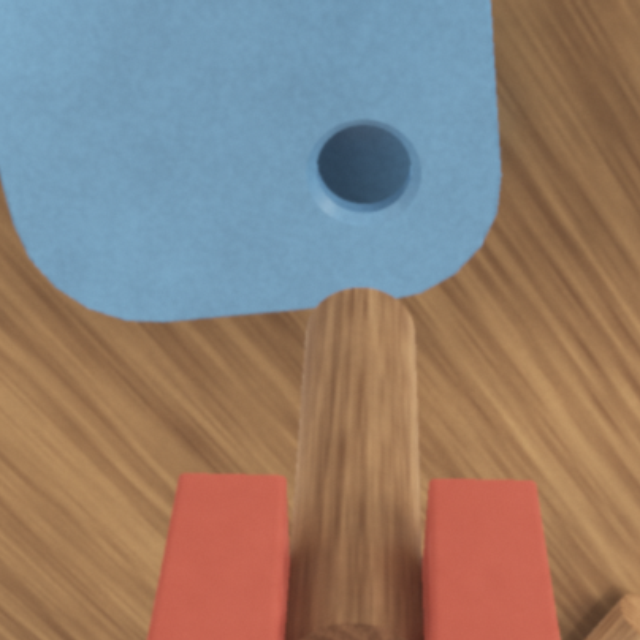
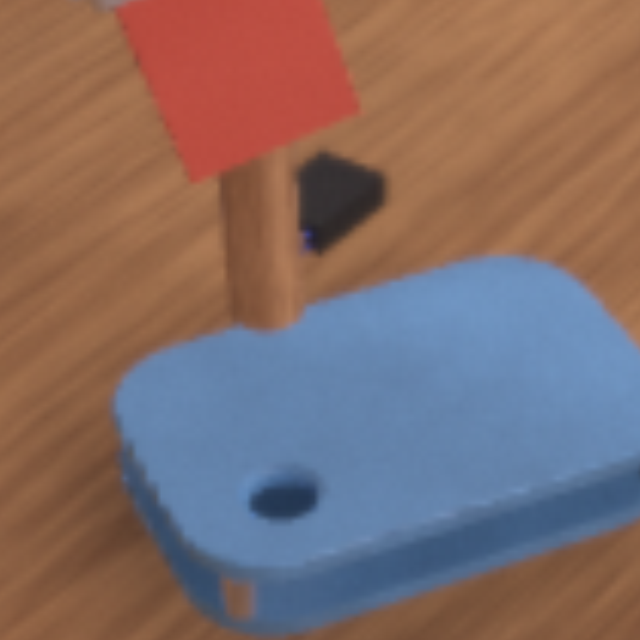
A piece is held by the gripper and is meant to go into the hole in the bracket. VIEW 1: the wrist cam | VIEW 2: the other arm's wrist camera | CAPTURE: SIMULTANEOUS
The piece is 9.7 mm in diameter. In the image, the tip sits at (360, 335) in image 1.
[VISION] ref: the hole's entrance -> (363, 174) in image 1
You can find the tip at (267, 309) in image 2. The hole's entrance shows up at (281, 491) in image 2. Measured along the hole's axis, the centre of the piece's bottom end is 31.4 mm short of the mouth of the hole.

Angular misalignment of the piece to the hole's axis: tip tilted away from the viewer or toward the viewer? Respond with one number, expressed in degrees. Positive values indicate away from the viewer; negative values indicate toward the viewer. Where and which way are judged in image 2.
0
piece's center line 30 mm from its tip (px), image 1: (356, 550)
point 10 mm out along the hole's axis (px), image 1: (362, 219)
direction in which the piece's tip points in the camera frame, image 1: [0.01, -0.65, 0.76]
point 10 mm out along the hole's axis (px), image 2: (277, 435)
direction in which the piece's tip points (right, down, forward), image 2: [0.07, 0.67, 0.74]
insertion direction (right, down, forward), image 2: [0.07, 0.67, 0.74]
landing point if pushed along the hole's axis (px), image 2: (281, 491)
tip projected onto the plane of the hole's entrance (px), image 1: (363, 174)

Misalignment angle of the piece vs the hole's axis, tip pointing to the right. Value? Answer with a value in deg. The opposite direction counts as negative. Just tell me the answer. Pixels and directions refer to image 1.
0
